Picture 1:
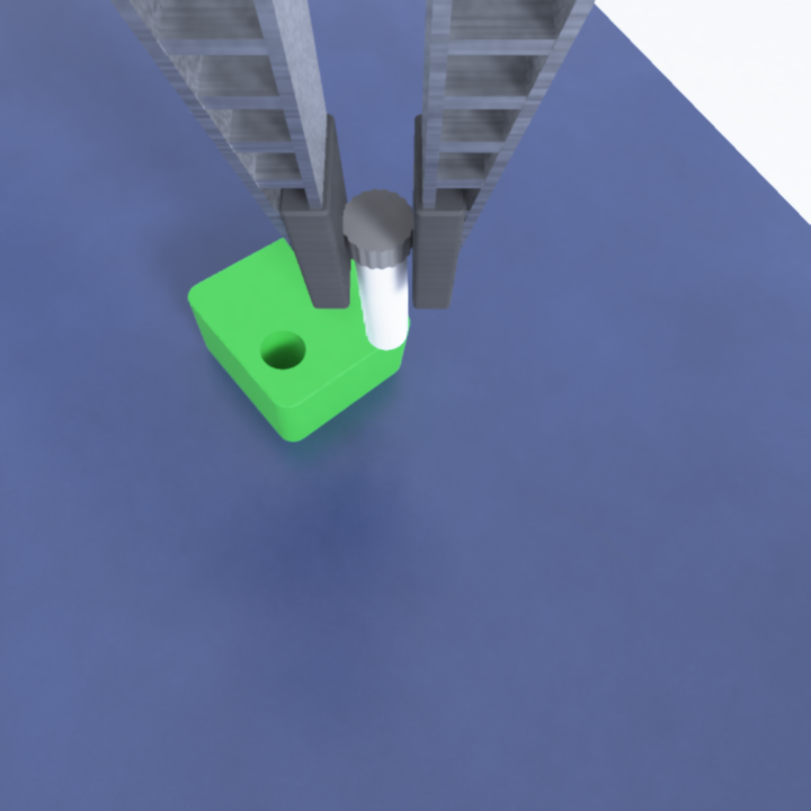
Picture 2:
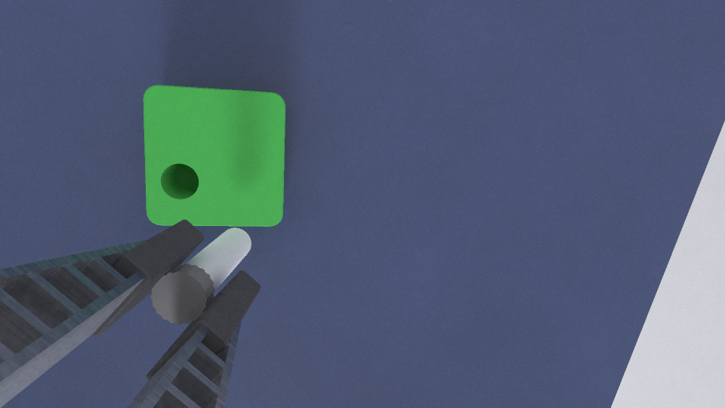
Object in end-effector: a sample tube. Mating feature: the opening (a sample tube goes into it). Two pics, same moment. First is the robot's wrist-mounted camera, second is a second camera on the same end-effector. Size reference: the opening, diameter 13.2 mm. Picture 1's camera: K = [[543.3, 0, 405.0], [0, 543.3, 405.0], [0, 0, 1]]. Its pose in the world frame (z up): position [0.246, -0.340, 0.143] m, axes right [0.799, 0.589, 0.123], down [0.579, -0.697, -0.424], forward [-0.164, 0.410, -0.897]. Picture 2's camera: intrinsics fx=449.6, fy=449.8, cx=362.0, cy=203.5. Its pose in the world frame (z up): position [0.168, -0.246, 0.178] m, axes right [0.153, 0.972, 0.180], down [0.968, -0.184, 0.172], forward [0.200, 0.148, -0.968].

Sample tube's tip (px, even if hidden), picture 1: (386, 332)
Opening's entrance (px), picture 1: (283, 349)
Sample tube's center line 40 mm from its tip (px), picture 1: (380, 249)
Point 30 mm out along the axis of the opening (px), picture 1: (273, 285)
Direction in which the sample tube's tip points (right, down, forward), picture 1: [0.00, 0.29, 0.96]
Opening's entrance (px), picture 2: (179, 181)
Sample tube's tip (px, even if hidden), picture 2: (236, 242)
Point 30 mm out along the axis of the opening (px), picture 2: (158, 193)
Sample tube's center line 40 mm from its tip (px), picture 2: (193, 283)
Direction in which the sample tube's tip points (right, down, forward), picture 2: [0.01, -0.19, 0.98]
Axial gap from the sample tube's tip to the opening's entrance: 13.3 mm
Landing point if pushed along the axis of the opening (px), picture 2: (239, 233)
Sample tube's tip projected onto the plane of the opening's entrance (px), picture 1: (382, 356)
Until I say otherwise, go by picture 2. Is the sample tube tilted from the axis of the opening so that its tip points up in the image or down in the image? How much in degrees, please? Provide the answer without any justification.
Up, 1°
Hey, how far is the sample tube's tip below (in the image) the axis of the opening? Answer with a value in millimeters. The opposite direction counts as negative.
20.4
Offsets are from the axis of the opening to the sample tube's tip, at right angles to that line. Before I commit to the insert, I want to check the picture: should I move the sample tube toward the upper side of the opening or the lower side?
Move it toward the upper side in the picture.
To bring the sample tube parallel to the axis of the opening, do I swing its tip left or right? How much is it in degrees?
Left, 11°
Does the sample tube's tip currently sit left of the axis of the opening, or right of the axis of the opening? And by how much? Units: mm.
Right, 20.3 mm
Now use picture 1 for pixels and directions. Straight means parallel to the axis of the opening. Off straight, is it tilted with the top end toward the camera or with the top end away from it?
Top toward
